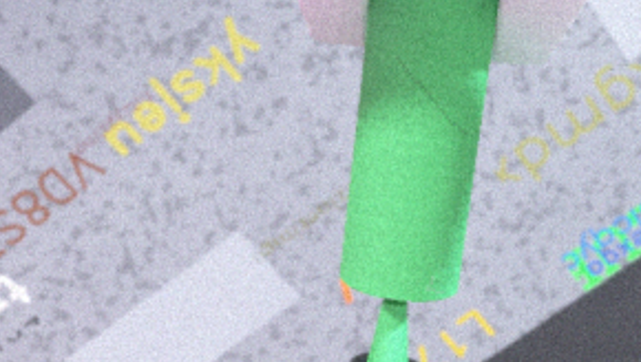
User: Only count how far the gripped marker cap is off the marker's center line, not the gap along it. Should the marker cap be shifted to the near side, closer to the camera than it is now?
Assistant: No
